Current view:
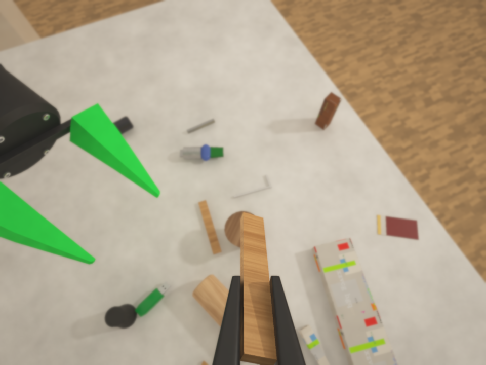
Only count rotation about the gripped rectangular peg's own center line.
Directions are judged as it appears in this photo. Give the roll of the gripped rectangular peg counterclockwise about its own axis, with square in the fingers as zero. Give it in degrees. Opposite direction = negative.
-19
